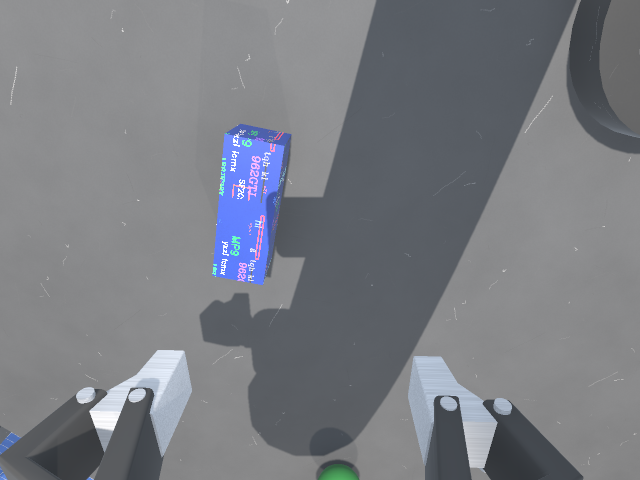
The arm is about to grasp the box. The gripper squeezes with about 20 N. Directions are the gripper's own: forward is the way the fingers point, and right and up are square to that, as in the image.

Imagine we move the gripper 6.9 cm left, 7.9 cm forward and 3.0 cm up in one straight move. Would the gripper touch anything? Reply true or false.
false
